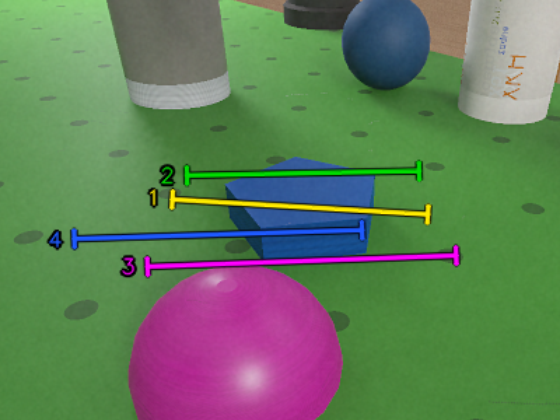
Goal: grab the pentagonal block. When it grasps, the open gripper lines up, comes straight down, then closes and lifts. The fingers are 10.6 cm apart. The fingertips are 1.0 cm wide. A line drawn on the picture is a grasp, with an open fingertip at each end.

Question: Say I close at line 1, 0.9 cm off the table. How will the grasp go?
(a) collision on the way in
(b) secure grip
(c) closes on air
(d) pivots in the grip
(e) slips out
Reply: b
